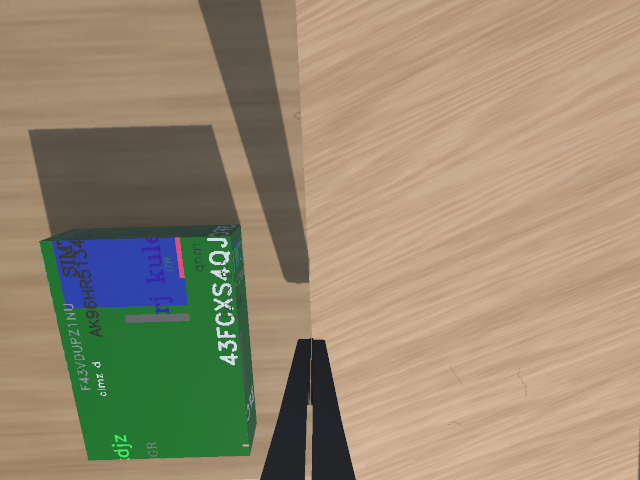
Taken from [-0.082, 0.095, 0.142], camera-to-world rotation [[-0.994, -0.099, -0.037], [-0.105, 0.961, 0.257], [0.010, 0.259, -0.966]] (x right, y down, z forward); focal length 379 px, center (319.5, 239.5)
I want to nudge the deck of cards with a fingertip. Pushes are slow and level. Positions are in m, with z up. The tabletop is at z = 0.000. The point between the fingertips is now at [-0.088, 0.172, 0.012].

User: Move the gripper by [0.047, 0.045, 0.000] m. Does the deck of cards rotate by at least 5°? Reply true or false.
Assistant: true
